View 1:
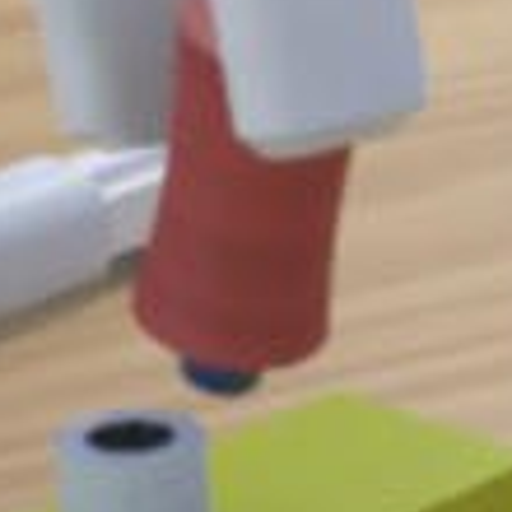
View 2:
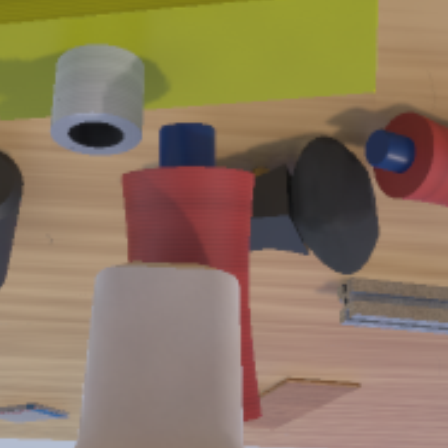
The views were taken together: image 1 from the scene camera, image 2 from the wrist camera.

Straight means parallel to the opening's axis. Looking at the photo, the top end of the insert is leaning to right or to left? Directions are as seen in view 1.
right
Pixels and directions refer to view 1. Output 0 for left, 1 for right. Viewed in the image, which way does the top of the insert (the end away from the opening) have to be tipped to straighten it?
0
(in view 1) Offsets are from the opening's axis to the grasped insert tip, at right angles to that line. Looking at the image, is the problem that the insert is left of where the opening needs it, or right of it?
It's right of it.
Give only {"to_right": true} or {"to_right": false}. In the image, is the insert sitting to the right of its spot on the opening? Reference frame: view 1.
{"to_right": true}
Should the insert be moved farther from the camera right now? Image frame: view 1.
No
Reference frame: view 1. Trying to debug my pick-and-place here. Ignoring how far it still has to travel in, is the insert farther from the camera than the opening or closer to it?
Farther
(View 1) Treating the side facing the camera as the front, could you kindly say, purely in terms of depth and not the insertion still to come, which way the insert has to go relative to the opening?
Toward the front
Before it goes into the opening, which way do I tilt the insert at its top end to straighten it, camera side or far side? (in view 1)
Far side
